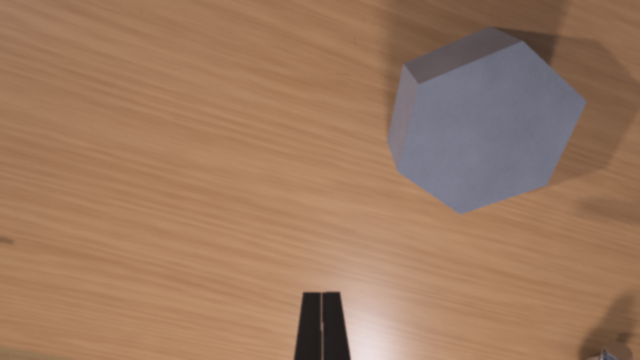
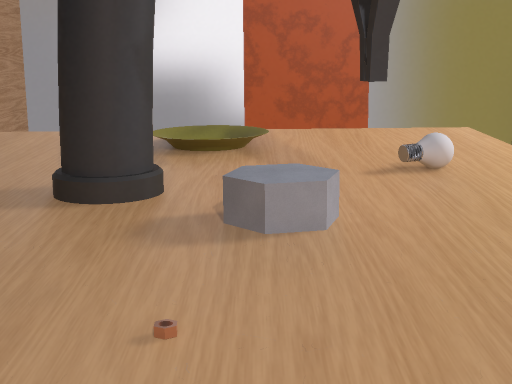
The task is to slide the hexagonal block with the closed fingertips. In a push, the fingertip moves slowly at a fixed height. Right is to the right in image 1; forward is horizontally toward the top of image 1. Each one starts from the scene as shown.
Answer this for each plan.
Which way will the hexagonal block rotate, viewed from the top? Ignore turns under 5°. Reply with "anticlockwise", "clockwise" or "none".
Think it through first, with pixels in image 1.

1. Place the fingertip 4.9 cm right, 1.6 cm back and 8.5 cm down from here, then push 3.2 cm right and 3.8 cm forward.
Center of mass: (474, 123)
Path: (409, 200) to (482, 136)
Looking along the push, its line passes 1.0 cm right of the center of mass.
Pushing on the right turns it counterclockwise.
Answer: anticlockwise

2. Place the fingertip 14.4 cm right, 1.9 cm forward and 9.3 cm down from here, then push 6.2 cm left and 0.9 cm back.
Center of mass: (474, 123)
Path: (597, 136) to (474, 151)
Looking along the push, its line passes 2.2 cm left of the center of mass.
Pushing on the left turns it clockwise.
Answer: clockwise

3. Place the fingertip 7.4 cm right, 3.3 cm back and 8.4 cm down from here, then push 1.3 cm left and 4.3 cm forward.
Center of mass: (474, 123)
Path: (449, 226) to (439, 159)
Looking along the push, its line passes 1.8 cm left of the center of mass.
Pushing on the left turns it clockwise.
Answer: clockwise

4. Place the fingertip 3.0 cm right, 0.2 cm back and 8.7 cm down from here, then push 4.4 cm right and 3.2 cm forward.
Center of mass: (474, 123)
Path: (376, 177) to (470, 121)
Looking along the push, its line passes 0.1 cm right of the center of mass.
That leaves almost no lever to turn it.
Answer: none
